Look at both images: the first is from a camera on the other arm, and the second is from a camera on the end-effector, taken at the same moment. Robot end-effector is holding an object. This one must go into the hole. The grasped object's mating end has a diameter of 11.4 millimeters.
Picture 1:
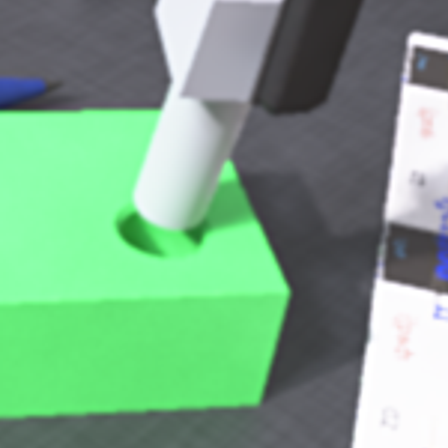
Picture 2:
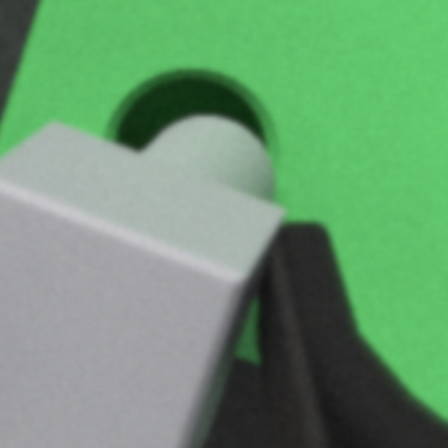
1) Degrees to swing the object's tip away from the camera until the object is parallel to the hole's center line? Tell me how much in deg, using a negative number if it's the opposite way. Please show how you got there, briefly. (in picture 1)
If it were straight, the object would be seen about 55° from end-on
It's seen about 44° from end-on
Its back end leans 55 - 44 = 11° nearer to the camera, so its tip points further from the camera
Answer: -11
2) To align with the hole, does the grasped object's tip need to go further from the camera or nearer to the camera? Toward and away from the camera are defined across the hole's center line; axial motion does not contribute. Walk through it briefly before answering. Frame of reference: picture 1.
Picture 1: tip at (170, 201), hole at (163, 228)
Picture 2: tip at (208, 183), hole at (190, 156)
Let g be the gap along the axis, d the offset away from picture 1's camera, and s the offset to the right in picture 1
s ≈ 0.4 mm
In picture 1 it looks 4.2 mm out along the axis: 0.81 g + 0.59 d = 4.2
In picture 2 it looks 1.0 mm across the axis (right is positive): 0.66 d - 0.75 s = 1.0
Solving: g = 3.8 mm, d = 2.0 mm
Answer: Nearer
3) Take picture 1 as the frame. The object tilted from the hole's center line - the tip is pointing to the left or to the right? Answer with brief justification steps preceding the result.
Tip at (170, 201)
30 mm back along its center line: (225, 57)
If it were straight, that would be at (202, 27)
The difference has a component of 27.6 px to the right
At about 7.26 px/mm, that's 27.6 / 7.26 = 3.8 mm
Its back end leans asin(3.8 / 30) = 7° that way, so its tip points to the left
Answer: Left
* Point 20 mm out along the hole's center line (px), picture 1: (183, 118)
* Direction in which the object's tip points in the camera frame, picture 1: [-0.15, 0.57, 0.81]
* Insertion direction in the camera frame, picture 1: [-0.07, 0.74, 0.67]
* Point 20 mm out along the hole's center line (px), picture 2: (202, 215)
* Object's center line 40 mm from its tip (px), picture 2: (96, 319)
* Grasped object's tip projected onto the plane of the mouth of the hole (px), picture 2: (205, 172)
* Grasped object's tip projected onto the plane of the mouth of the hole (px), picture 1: (166, 221)
